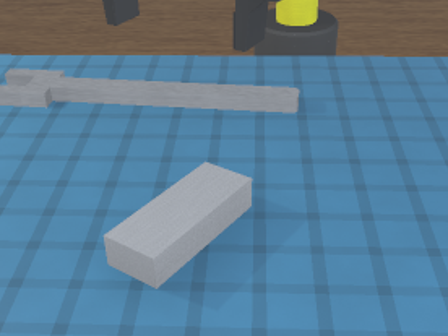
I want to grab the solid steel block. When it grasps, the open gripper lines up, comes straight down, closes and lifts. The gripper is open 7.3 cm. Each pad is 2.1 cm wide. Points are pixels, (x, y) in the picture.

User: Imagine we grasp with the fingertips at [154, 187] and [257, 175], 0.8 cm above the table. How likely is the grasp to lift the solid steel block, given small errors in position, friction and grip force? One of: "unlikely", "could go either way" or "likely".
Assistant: unlikely
